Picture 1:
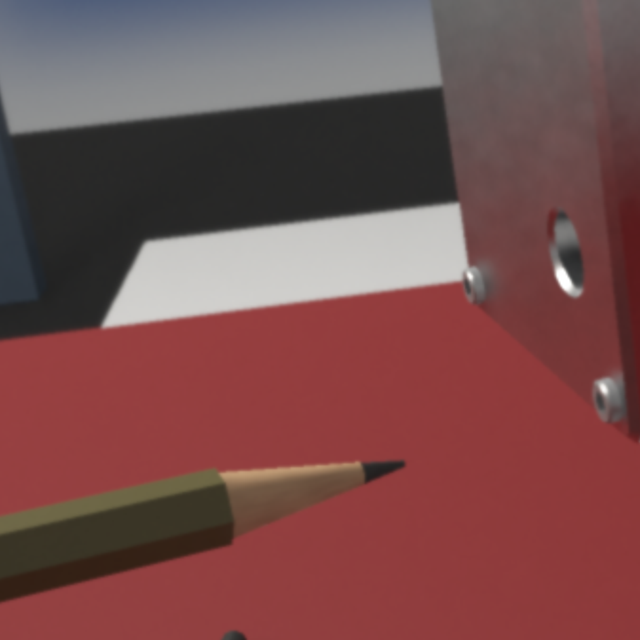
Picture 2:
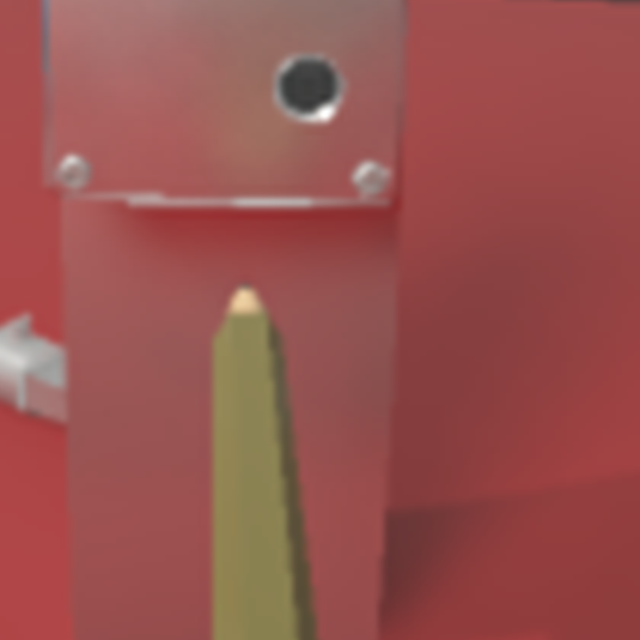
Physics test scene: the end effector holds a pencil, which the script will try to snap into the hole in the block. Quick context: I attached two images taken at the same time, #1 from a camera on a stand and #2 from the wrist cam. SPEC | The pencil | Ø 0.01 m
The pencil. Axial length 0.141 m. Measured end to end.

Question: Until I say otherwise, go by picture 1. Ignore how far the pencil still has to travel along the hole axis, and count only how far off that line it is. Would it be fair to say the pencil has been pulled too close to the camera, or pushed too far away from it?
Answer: pushed

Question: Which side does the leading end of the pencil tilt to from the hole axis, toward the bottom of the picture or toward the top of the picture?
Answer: down

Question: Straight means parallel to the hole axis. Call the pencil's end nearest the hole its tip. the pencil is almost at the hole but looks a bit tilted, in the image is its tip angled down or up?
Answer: its tip is angled down.

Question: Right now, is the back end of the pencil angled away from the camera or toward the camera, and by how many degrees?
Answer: Toward the camera, 5 degrees
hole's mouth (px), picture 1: [565, 251]
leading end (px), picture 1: [404, 463]
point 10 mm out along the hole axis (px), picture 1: [492, 269]
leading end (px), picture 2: [245, 285]
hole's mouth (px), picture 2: [308, 87]
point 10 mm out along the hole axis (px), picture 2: [308, 104]
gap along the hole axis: 22.8 mm
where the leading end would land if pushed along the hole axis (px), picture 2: [250, 234]
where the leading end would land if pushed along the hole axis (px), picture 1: [561, 418]
